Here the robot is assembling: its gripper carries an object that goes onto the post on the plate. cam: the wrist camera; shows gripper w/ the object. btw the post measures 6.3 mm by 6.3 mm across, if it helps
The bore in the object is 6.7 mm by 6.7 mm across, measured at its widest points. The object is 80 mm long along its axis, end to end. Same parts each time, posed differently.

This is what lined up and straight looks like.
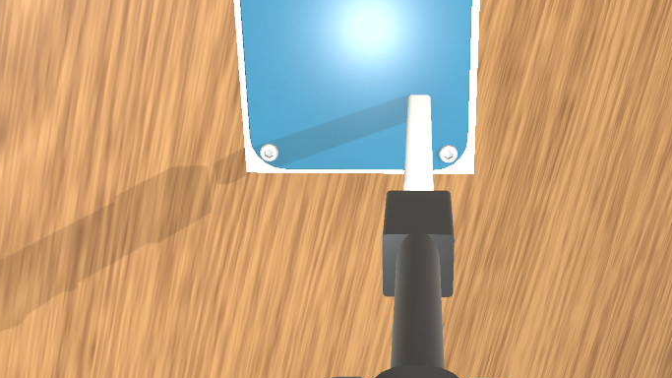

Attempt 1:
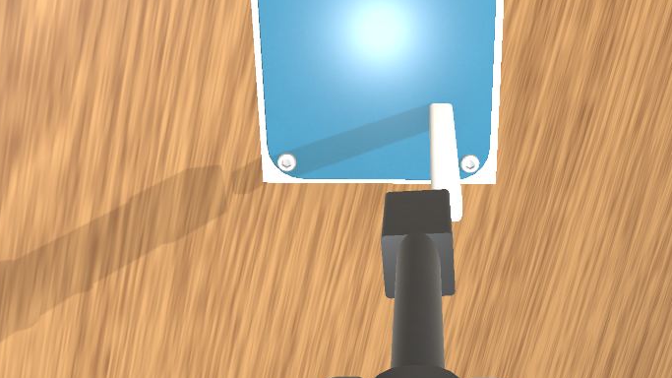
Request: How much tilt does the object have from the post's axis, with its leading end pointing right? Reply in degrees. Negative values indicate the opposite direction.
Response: 0
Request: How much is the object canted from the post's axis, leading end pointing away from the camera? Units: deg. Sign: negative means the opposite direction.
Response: 0
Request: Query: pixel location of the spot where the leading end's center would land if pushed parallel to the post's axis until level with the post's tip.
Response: [418, 208]

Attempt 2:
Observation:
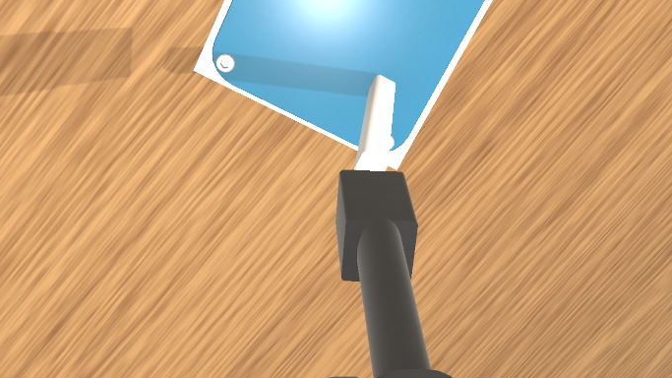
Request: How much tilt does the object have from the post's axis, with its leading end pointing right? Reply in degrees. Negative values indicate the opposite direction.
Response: -9
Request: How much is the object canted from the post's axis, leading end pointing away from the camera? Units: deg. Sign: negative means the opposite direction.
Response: -3
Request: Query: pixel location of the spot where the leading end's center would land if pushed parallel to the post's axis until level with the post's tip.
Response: [374, 159]

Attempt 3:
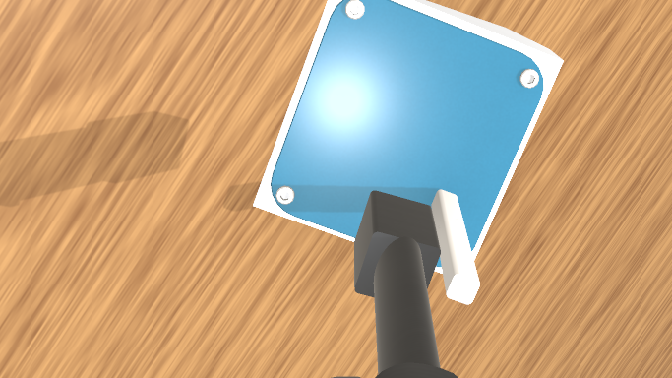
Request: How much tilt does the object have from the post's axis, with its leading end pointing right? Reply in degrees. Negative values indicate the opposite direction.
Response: -1
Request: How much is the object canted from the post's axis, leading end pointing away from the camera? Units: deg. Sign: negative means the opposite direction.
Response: -5
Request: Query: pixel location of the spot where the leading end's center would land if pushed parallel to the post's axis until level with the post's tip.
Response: [392, 211]

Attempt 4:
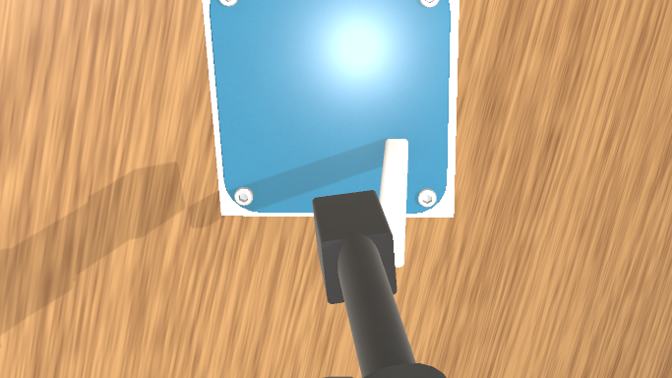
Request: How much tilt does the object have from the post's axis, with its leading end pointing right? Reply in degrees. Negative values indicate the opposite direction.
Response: -11
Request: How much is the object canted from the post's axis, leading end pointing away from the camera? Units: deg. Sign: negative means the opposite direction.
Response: +2
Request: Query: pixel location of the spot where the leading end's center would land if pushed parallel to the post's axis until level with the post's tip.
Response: [347, 217]

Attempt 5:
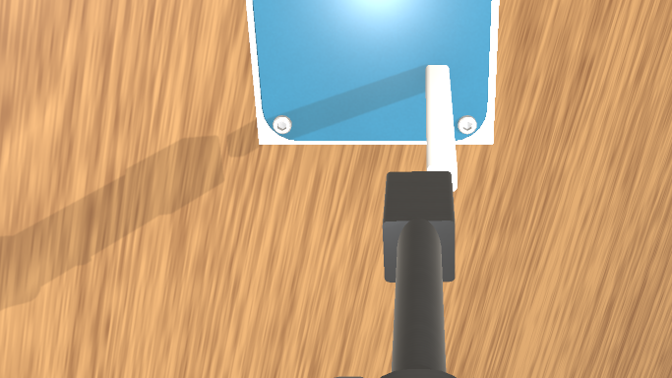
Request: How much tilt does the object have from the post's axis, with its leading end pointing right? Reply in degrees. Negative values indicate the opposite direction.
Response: 0
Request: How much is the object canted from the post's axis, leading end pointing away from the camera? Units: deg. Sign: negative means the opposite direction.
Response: 0
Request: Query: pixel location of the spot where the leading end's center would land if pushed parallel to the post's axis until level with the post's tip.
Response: [419, 184]

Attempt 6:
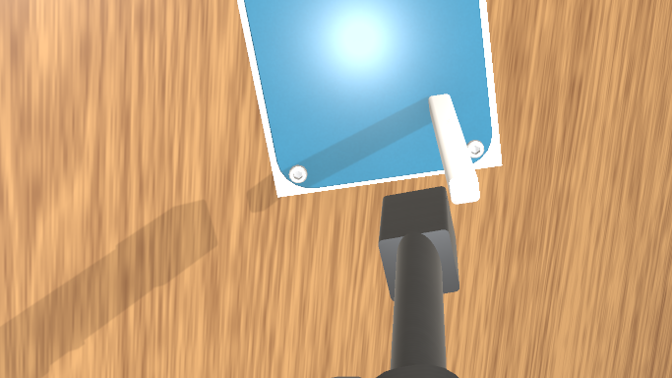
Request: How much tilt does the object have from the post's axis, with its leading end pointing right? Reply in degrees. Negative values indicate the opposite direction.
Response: +4
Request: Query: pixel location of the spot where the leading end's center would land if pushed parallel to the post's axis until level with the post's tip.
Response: [415, 195]

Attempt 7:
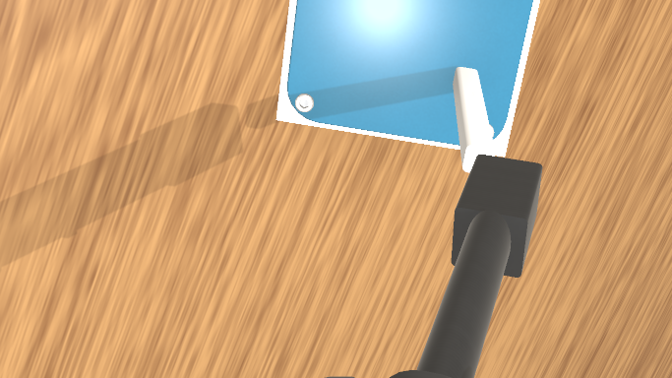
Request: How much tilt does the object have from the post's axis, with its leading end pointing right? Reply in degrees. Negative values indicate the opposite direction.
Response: +16
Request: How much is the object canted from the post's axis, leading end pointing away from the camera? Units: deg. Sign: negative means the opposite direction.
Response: -5
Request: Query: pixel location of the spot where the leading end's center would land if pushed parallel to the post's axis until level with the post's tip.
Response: [501, 160]
